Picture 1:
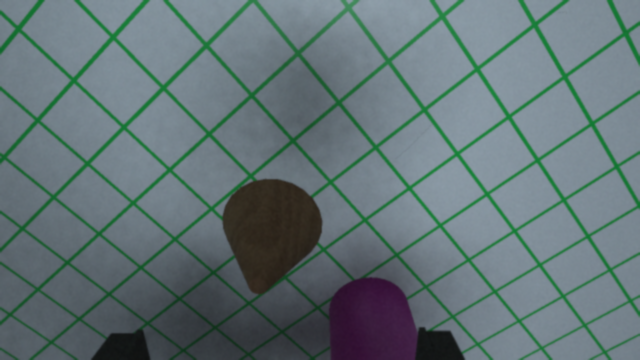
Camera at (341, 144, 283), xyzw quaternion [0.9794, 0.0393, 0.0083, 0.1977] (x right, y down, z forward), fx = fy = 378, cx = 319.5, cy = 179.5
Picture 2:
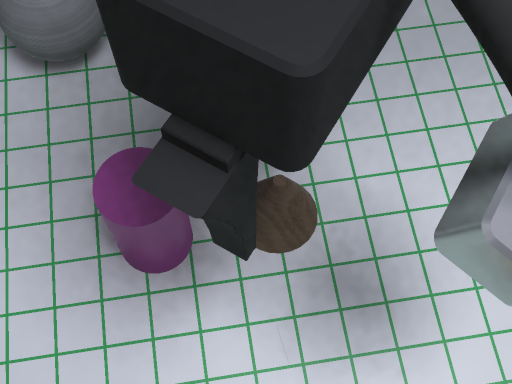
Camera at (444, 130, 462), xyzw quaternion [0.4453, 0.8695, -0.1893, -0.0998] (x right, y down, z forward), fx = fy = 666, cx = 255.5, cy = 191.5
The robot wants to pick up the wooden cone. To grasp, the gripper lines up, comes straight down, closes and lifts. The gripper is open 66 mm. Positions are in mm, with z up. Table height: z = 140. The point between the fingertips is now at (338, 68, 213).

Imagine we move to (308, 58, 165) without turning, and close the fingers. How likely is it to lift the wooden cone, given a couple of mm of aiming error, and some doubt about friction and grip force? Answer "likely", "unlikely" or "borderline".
likely
